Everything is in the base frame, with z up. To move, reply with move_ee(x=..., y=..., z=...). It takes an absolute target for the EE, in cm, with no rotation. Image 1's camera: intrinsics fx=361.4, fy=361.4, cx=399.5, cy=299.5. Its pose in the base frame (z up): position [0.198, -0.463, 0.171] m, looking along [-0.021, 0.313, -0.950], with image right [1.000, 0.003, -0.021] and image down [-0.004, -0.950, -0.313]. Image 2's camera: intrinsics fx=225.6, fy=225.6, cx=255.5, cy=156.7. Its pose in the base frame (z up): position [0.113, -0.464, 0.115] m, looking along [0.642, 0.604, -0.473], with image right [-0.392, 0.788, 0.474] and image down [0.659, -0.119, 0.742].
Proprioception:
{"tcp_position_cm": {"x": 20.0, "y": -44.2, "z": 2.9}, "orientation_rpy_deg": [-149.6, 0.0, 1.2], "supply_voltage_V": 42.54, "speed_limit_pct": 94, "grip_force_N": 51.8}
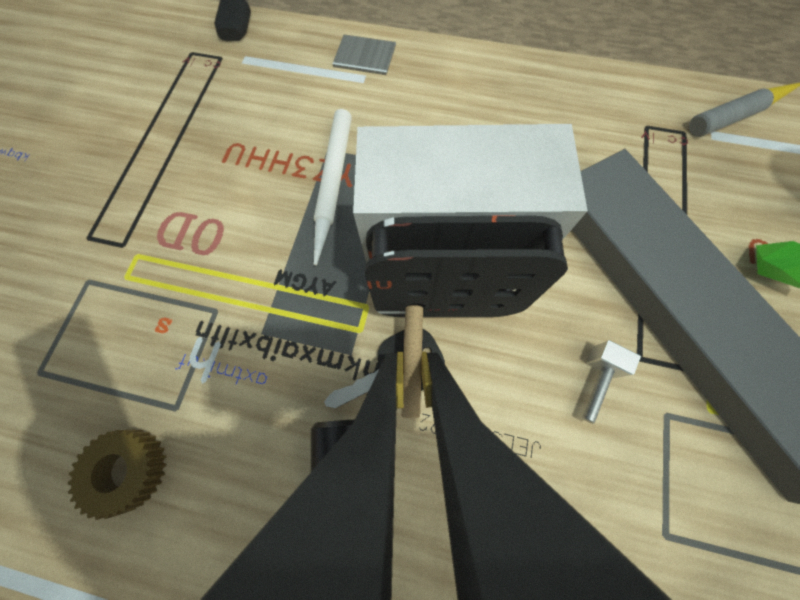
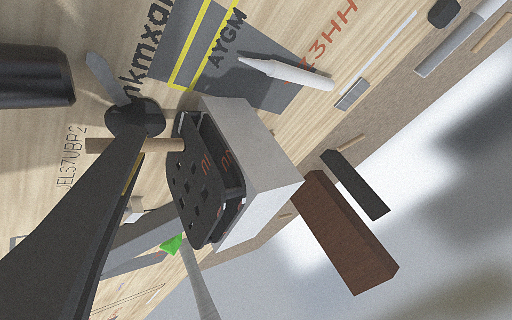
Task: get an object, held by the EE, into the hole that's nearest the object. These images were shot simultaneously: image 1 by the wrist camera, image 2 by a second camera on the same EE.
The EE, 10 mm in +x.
move_ee(x=21.0, y=-44.2, z=2.9)

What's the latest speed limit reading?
94%
